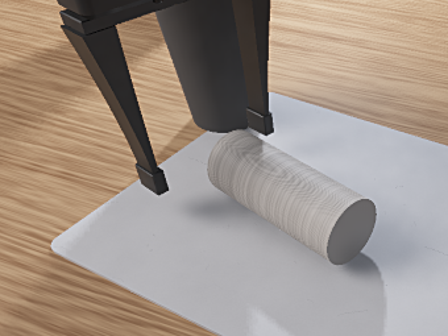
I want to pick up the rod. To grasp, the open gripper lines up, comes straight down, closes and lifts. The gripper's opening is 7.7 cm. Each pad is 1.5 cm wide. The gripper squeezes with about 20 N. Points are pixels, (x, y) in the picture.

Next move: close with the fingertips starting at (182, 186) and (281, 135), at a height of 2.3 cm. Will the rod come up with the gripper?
Yes
